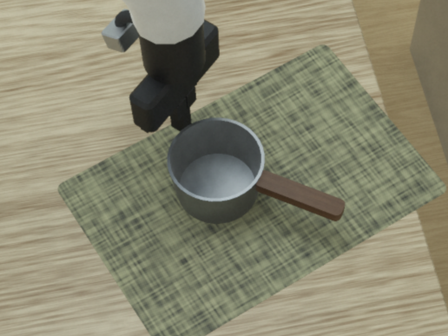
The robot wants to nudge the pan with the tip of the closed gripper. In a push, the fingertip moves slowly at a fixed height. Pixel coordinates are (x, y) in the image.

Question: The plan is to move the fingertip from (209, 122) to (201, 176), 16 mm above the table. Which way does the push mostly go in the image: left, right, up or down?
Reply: down

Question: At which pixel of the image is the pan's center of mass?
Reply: (222, 177)

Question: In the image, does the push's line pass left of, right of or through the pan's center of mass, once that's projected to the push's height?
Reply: Left of it

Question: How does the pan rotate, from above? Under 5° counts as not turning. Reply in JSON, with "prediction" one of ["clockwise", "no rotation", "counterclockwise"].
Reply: {"prediction": "counterclockwise"}
